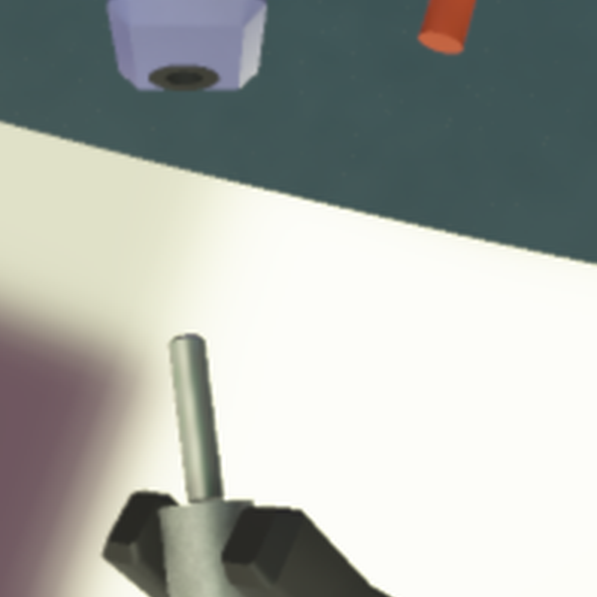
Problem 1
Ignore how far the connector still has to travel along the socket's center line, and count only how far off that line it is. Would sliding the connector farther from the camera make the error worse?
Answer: No

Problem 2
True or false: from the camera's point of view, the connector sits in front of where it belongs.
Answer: True

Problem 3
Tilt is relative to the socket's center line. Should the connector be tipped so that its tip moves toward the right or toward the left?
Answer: Its tip should move toward the right.

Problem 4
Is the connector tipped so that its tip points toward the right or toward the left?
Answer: Its tip points toward the left.

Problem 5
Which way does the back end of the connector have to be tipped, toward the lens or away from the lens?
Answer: Away from the lens

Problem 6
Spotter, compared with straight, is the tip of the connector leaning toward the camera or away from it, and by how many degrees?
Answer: Away from the camera, 5°
